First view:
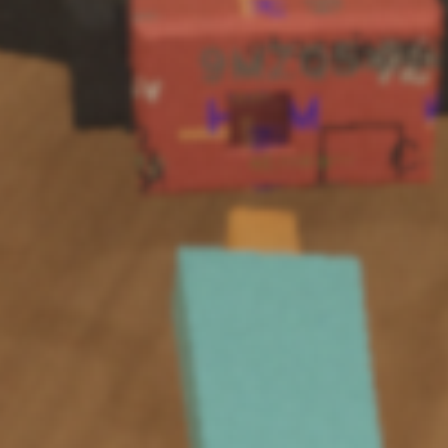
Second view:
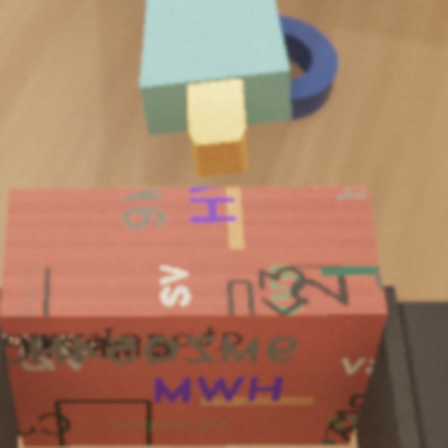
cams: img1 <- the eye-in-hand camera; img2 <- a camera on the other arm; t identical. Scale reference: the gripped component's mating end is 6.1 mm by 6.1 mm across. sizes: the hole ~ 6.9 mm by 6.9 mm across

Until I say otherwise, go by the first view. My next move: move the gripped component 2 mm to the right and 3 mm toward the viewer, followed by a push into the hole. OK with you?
Not yet. Swing the gripped component's tail end 3 degrees toward the viewer, pivoting on its tip. Twist it 8 degrees anticlockwise, as seen from its tail end. Then make that move, and push it straight in.
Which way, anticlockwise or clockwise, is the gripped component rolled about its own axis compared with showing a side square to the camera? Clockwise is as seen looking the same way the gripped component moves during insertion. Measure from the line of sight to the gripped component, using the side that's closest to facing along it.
Clockwise
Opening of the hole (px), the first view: (260, 122)
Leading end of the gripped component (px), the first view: (258, 230)
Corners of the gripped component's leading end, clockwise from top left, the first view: (237, 208), (284, 211), (278, 251), (231, 248)
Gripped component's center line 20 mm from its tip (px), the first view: (272, 351)
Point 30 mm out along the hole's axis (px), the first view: (282, 264)
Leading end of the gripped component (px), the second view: (220, 158)
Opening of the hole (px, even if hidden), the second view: (214, 263)
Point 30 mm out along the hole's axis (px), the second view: (204, 62)
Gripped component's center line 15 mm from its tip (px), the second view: (214, 73)
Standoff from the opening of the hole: 18 mm
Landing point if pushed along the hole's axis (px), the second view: (227, 283)
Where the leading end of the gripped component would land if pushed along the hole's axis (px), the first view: (246, 149)
